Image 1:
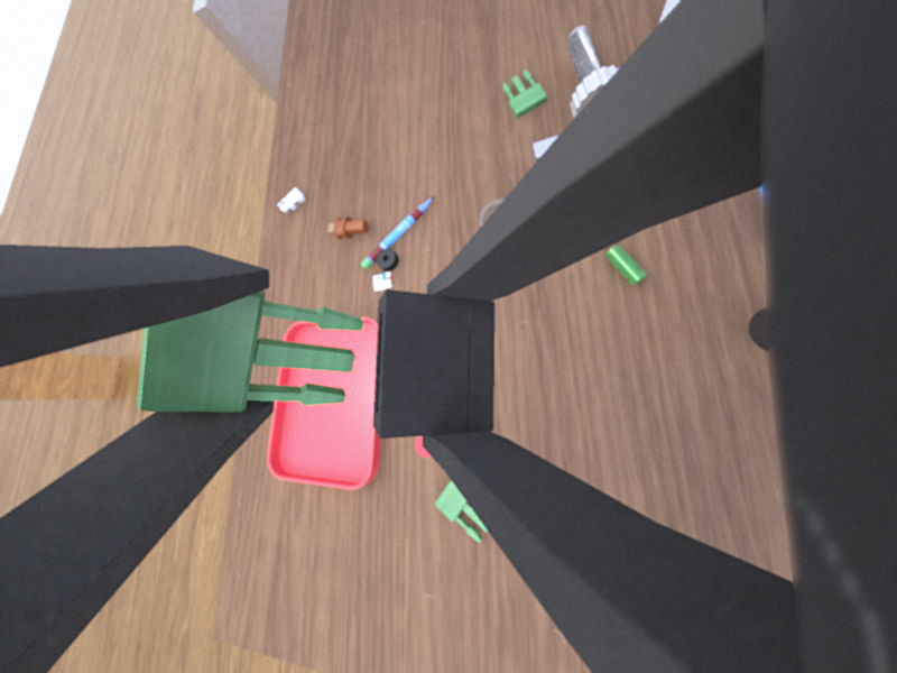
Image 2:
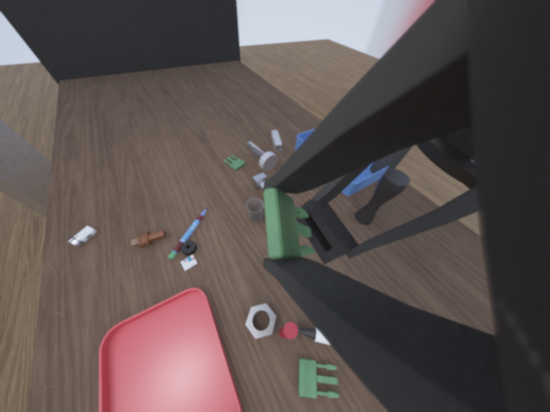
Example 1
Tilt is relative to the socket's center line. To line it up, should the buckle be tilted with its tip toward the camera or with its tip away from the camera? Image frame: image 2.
Tilt it 8° with its tip toward the camera.

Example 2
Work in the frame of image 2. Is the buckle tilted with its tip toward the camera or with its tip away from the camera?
It's tilted 8° with its tip away from the camera.

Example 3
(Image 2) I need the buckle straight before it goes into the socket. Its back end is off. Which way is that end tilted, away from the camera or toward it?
Toward the camera.

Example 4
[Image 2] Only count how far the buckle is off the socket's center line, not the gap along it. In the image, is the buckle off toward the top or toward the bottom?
Bottom

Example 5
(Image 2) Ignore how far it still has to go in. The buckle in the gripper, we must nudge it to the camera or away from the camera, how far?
To the camera, 2.6 mm.

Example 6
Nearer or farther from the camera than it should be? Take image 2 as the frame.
farther

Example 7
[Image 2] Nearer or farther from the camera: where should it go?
nearer

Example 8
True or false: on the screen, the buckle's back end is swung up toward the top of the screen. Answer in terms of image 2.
True

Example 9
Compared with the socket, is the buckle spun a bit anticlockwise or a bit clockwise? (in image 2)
clockwise

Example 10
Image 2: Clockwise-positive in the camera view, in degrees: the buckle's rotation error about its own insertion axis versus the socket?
22°

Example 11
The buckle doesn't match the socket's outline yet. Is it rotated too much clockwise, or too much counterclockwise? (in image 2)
It's rotated too much clockwise.

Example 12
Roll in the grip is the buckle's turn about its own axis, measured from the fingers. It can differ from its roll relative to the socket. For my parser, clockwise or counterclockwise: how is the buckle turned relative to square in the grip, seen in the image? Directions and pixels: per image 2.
counterclockwise
